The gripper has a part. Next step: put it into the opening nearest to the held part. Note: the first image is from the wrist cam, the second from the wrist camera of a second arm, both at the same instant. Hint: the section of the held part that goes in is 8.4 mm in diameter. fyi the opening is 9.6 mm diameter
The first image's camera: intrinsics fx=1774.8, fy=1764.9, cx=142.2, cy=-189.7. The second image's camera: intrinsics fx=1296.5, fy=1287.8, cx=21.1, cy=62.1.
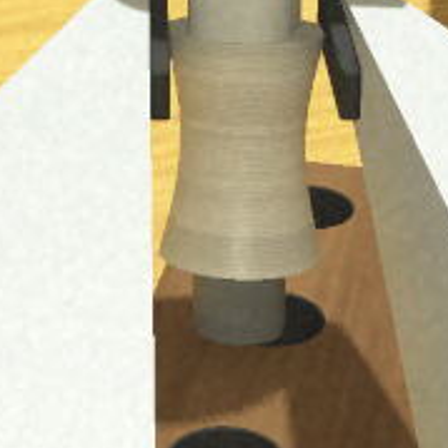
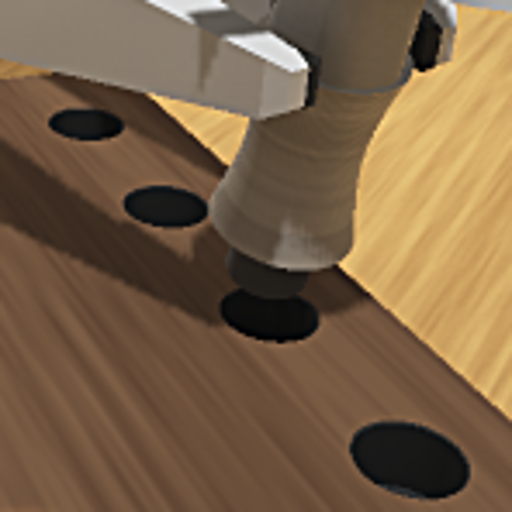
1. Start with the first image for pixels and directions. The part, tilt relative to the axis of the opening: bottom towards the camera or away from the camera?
Towards

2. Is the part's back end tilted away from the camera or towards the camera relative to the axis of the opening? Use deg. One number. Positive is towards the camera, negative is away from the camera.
-11
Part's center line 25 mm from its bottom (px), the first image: x=244, y=59
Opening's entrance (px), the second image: x=269, y=313
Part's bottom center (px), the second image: x=265, y=272

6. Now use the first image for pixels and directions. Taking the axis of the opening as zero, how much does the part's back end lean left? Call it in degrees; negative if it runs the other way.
0
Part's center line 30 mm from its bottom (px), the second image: x=339, y=28
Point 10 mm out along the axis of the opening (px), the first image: x=273, y=221

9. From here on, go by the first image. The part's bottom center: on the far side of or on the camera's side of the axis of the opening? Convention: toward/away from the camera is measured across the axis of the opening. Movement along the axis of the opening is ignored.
Camera's side

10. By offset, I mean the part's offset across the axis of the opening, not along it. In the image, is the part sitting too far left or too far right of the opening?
Left

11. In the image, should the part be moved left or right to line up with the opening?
Right
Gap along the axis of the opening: 1.4 mm
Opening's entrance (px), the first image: x=271, y=317
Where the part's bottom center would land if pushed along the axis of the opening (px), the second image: x=264, y=284
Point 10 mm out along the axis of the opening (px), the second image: x=280, y=227
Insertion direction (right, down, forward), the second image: [-0.03, 0.92, 0.39]
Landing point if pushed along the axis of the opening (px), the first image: x=238, y=342
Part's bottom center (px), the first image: x=238, y=328
